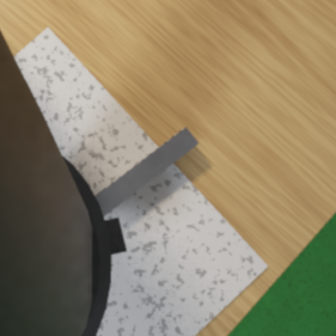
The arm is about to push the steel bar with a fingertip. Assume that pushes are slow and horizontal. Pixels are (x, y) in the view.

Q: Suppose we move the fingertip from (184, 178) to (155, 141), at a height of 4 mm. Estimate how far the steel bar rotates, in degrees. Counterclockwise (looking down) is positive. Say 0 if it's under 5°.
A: 28
